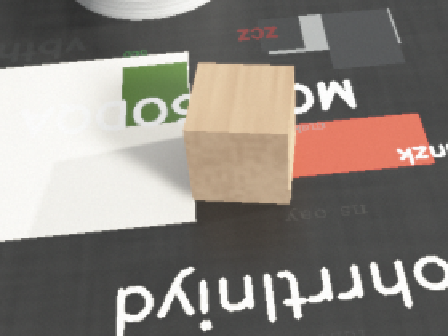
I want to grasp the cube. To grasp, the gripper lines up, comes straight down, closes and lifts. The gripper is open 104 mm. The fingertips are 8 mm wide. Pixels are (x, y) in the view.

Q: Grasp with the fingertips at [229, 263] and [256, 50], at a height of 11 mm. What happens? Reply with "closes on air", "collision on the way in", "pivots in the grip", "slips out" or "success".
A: success
